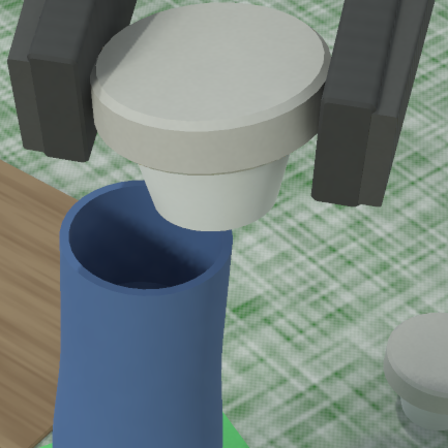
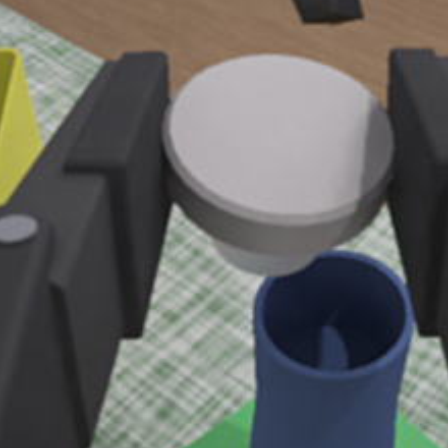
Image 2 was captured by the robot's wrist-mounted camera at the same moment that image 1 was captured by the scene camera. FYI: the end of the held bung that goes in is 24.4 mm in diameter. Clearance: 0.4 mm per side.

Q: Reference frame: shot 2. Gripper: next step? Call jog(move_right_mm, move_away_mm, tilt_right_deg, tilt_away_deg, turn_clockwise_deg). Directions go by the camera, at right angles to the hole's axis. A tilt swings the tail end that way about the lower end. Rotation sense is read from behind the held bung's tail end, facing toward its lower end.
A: jog(11.7, -4.7, -7, 3, 0)
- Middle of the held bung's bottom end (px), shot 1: (215, 194)
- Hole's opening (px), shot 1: (145, 235)
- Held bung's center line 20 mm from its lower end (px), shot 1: (209, 80)
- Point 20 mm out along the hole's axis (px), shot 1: (149, 139)
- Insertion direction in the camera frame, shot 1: [0.04, 0.68, 0.73]
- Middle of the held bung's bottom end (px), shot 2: (266, 229)
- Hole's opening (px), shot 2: (334, 310)
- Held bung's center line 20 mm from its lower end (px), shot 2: (280, 144)
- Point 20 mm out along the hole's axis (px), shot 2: (339, 234)
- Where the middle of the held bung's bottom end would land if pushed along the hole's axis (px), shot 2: (267, 288)
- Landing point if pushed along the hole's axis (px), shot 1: (208, 269)
